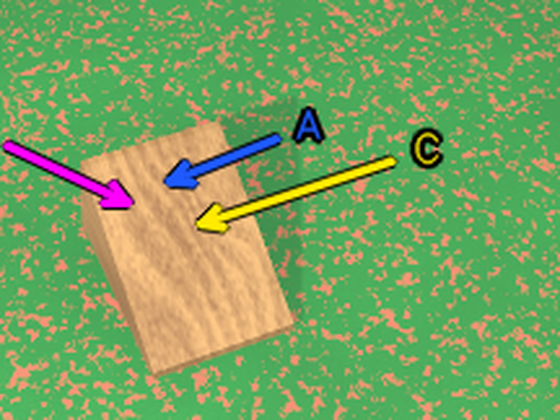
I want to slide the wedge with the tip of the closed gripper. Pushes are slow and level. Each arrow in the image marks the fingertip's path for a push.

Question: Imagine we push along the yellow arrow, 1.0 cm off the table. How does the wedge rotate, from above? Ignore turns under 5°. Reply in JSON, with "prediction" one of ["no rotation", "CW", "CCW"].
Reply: {"prediction": "no rotation"}
